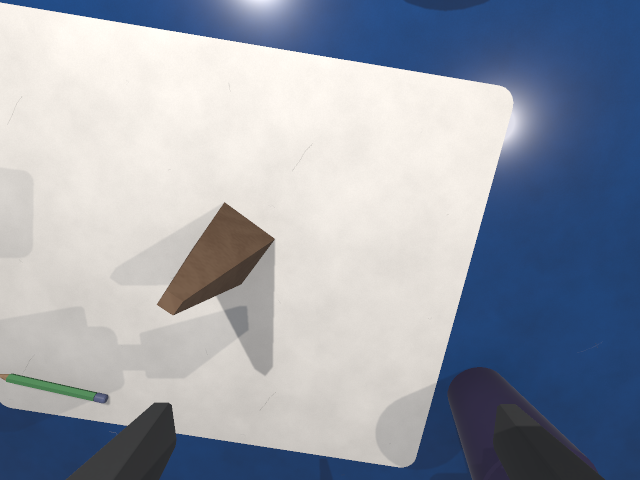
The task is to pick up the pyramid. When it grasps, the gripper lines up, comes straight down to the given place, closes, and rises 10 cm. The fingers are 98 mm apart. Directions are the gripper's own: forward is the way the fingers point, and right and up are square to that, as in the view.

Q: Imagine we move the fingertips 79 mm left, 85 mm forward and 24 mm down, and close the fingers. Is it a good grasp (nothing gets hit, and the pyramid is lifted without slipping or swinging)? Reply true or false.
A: false
